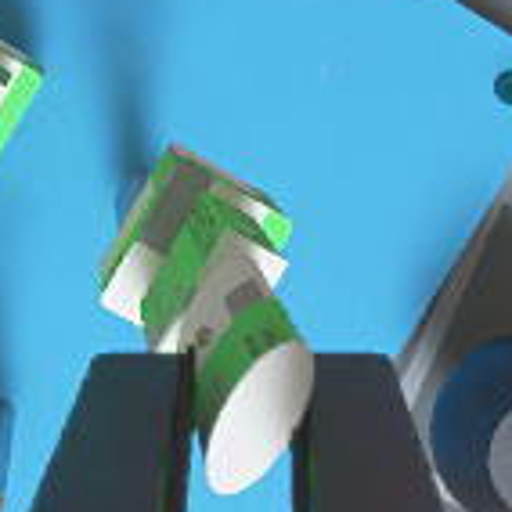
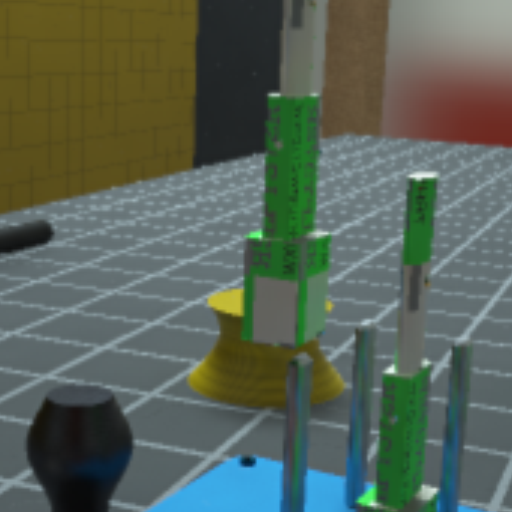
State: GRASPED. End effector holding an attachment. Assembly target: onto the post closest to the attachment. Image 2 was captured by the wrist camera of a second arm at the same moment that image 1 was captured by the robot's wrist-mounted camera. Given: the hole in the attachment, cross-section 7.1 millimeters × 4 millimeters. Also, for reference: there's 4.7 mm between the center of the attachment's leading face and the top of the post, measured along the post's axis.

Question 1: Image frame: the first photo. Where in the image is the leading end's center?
(185, 233)

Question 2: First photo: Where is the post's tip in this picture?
(147, 239)

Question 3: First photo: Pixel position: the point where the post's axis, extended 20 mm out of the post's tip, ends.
(155, 268)

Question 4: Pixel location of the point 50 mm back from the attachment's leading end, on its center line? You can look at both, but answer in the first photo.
(220, 319)

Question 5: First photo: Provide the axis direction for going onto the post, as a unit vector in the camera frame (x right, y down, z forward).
[-0.09, -0.07, 0.99]

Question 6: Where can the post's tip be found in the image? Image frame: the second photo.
(300, 357)

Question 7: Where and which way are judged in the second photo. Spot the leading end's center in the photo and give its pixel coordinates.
(284, 336)

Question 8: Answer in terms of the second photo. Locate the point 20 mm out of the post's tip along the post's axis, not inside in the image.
(305, 259)

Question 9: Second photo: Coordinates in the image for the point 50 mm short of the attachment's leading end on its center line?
(296, 78)

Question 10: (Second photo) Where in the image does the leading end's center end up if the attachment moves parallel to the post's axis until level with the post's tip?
(283, 358)

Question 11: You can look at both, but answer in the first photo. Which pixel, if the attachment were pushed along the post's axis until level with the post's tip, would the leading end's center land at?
(183, 227)

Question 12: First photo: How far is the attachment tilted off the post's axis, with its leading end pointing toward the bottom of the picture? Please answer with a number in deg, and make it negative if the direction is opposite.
0

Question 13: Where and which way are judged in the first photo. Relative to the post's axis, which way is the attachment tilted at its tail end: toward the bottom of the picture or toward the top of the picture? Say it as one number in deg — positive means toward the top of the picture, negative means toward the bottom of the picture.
0

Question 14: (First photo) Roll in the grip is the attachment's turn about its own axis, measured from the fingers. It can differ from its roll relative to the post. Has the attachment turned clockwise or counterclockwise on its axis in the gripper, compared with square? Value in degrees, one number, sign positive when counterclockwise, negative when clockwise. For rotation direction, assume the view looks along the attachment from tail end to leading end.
-30

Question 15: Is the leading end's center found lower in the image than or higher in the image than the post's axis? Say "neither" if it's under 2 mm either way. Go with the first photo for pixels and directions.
neither

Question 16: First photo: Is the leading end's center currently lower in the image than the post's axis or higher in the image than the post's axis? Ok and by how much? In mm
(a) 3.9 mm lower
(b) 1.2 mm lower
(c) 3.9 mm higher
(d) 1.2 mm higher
d

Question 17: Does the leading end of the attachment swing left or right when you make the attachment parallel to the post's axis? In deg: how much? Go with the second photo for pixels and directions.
0 deg

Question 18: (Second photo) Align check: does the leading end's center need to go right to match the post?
Yes

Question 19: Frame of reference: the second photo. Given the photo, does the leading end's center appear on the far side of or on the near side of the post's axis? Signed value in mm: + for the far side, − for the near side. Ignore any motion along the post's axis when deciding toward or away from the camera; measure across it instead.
-1.5
